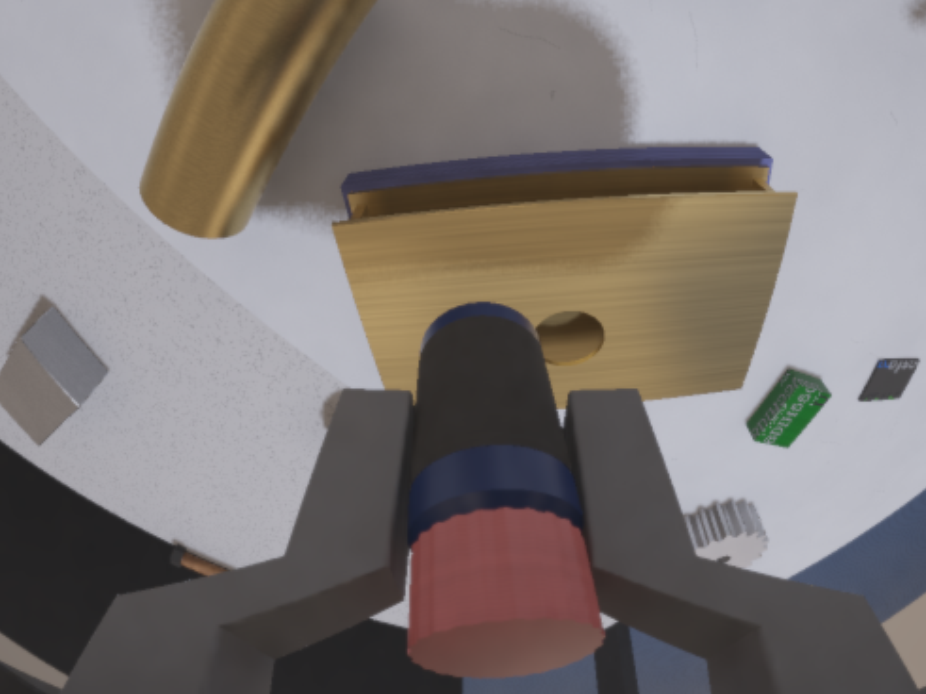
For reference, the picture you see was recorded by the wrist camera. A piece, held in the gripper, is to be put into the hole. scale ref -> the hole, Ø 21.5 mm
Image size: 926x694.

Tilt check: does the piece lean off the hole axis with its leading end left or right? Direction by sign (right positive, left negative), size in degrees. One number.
-5
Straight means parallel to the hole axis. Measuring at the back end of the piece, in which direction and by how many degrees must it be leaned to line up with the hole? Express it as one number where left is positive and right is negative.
+5°
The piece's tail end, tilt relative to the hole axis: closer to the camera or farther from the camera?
Closer
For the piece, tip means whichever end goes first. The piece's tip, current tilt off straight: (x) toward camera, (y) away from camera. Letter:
y
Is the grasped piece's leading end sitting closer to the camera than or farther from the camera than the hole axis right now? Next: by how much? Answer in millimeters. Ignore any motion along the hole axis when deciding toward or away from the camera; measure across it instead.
Closer, 39.3 mm
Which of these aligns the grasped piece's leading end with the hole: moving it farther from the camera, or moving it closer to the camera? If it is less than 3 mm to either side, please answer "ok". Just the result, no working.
Farther
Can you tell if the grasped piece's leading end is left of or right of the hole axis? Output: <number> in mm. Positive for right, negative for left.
-19.1
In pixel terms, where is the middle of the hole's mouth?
(568, 339)
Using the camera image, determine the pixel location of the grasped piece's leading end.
(480, 346)
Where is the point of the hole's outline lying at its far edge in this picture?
(569, 365)
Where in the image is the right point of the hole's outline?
(604, 335)
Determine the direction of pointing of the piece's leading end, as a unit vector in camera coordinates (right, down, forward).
[-0.07, -0.51, 0.86]
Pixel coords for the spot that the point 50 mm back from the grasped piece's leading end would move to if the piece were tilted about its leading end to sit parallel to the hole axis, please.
(474, 648)
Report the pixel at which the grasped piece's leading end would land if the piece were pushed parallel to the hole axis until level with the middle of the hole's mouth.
(482, 227)
